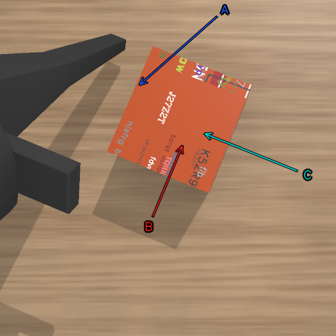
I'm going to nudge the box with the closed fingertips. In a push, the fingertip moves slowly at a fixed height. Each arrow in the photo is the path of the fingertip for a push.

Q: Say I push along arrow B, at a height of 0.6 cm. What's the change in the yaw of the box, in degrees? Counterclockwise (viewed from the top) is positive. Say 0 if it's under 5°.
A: 0
